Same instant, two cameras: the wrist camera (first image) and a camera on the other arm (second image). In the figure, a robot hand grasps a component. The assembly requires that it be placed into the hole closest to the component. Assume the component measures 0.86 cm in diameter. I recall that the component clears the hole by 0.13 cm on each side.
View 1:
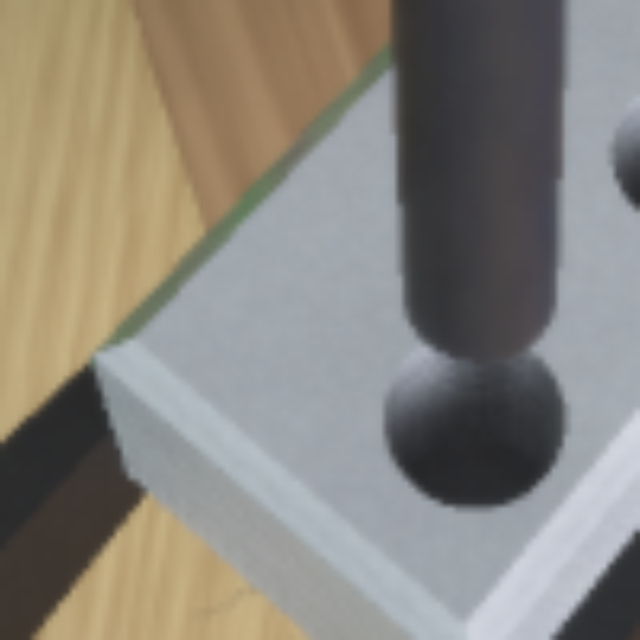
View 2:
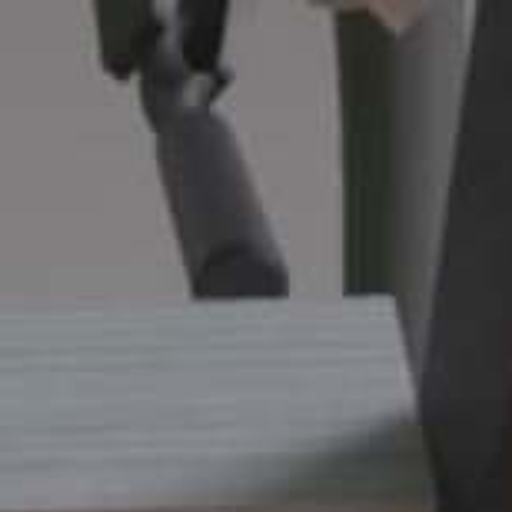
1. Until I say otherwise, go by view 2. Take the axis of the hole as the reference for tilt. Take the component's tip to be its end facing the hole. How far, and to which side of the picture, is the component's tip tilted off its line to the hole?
6° to the right

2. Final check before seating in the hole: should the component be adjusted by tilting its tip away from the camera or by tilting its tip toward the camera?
It should be adjusted by tilting its tip 5° away from the camera.
